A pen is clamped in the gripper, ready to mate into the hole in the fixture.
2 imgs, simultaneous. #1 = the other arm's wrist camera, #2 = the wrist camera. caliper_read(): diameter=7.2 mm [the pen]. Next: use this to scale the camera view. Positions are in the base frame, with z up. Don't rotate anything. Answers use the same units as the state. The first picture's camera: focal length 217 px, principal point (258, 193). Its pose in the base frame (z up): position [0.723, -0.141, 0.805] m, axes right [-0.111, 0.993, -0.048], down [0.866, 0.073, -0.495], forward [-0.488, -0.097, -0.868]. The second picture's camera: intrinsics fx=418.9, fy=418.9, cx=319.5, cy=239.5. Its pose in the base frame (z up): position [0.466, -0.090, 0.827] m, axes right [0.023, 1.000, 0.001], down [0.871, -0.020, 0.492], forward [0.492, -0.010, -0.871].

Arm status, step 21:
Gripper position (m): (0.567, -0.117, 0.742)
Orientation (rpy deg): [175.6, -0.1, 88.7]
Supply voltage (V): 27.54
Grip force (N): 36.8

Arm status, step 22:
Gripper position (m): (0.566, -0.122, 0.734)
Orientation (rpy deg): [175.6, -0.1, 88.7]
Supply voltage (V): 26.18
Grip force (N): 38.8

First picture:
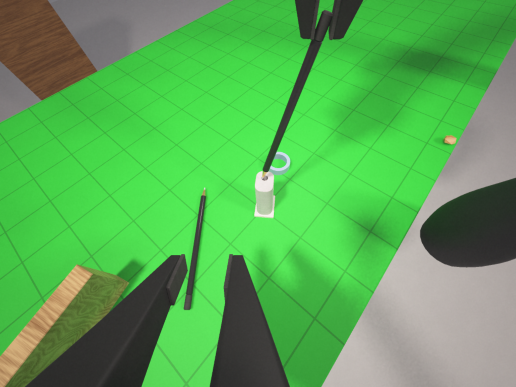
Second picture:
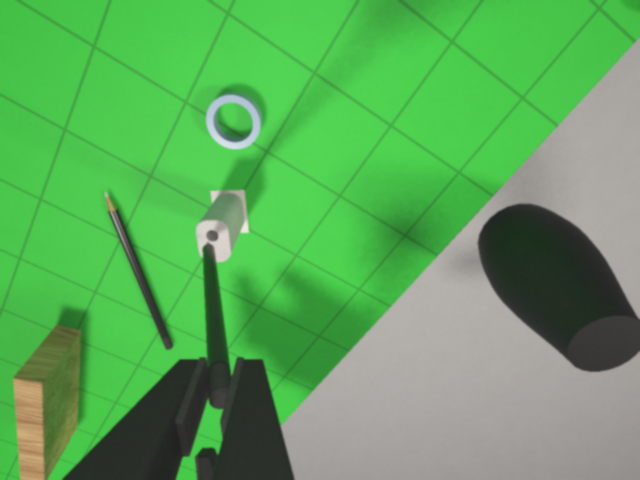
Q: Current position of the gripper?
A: (0.566, -0.122, 0.734)
